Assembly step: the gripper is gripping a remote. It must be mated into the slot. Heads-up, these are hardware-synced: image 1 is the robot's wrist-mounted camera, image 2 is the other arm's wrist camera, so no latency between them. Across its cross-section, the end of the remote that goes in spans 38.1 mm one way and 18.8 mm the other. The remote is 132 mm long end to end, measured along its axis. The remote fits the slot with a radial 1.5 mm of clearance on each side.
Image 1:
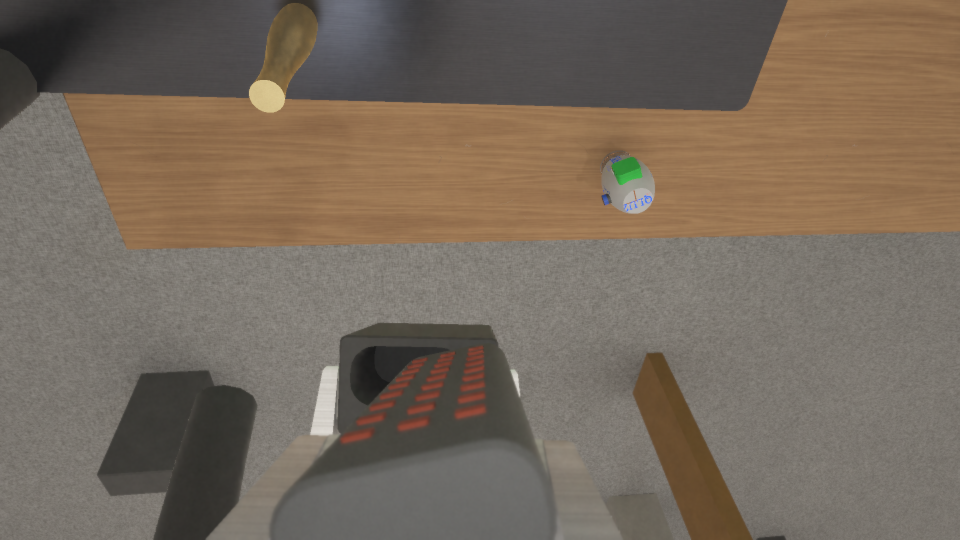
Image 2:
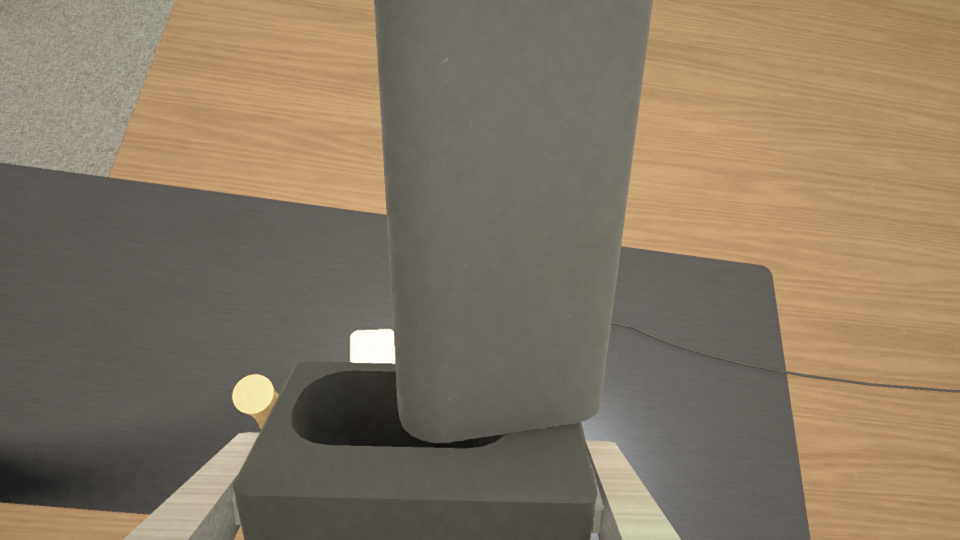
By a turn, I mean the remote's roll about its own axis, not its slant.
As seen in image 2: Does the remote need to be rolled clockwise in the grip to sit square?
Yes

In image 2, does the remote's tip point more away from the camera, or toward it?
Away

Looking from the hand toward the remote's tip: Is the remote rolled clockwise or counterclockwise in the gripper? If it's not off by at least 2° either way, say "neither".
Counterclockwise

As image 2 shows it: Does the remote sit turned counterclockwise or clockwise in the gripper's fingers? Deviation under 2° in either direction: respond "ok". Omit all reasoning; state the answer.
Counterclockwise

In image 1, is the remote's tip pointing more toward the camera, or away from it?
Away
